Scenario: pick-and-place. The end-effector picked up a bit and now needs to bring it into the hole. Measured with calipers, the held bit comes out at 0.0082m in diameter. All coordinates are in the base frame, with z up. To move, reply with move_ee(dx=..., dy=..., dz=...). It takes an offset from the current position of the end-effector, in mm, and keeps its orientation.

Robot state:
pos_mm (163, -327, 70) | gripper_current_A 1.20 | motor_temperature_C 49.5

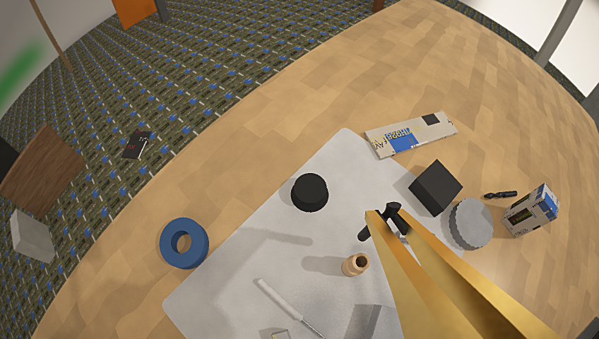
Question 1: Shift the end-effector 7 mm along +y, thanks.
move_ee(dx=0, dy=7, dz=0)
